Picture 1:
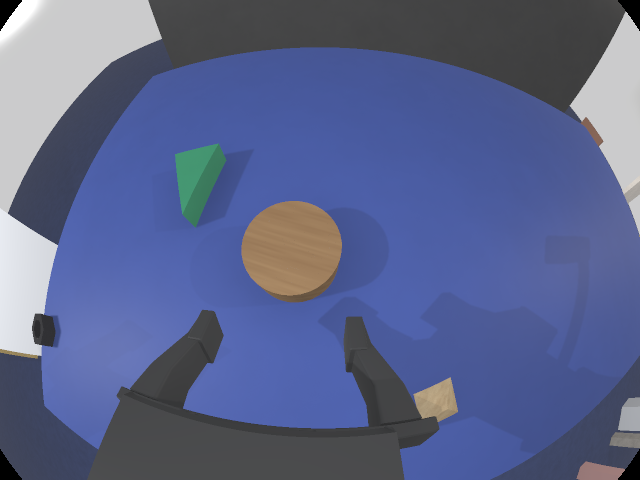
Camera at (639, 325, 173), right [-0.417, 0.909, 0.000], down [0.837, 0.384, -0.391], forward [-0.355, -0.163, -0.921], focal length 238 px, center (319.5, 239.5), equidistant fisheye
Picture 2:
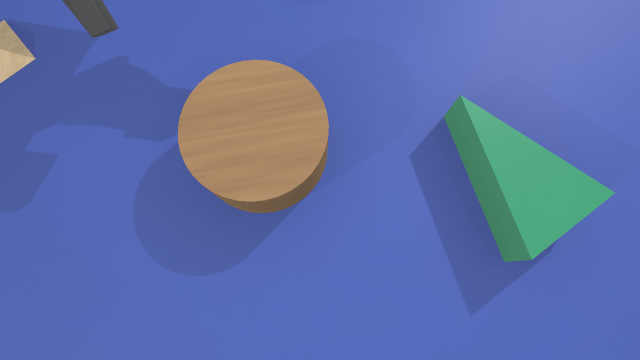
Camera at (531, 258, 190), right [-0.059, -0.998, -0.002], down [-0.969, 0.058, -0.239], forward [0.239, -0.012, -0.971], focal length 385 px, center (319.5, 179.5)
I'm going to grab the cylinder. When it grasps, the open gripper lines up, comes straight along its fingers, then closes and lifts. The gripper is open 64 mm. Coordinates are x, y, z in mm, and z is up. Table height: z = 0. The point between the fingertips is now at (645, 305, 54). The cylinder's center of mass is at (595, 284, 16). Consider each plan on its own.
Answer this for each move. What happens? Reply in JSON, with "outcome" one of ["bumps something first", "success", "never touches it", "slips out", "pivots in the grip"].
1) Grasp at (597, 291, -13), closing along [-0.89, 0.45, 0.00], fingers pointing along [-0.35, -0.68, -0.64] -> {"outcome": "bumps something first"}
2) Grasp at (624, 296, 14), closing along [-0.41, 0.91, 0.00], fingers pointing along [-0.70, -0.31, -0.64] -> {"outcome": "slips out"}
